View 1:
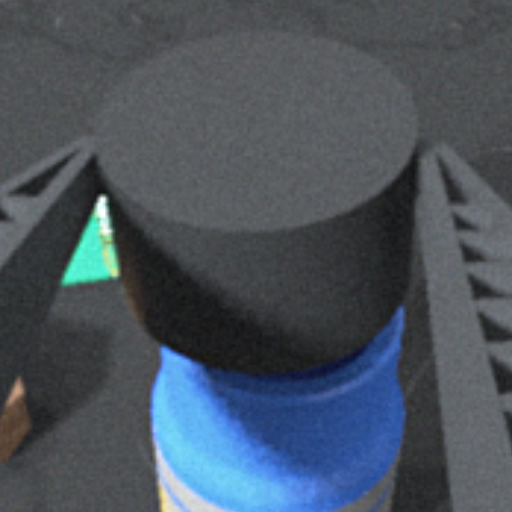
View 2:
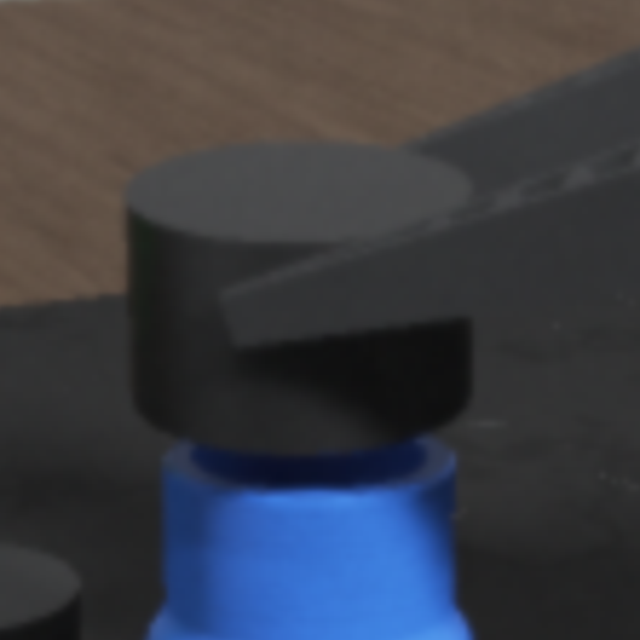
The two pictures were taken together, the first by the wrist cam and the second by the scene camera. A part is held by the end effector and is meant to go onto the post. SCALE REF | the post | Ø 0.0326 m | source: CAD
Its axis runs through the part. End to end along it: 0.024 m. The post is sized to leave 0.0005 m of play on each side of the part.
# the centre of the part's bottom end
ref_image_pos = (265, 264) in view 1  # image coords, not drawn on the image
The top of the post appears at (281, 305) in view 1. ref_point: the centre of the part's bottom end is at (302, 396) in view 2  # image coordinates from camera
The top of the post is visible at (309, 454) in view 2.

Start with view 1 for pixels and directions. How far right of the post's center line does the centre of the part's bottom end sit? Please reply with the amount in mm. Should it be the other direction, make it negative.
-2
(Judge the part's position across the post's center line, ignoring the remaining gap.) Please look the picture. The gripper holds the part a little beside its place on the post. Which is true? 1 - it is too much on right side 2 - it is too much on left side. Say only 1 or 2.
2
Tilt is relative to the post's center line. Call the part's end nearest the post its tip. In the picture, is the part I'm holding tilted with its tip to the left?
No
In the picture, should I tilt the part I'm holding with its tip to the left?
Yes
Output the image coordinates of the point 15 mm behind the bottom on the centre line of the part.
(259, 177)
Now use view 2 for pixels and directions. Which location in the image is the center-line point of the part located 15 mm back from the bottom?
(299, 267)
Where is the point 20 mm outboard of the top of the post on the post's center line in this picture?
(309, 281)
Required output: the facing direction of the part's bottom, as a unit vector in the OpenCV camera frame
[0.00, 0.91, 0.41]
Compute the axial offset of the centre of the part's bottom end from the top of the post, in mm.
7
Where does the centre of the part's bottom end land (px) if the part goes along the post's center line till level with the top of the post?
(302, 460)
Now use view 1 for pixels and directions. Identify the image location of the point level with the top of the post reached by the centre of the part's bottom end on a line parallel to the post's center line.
(264, 302)
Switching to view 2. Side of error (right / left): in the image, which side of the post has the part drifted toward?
Left
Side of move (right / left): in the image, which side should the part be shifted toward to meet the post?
Right
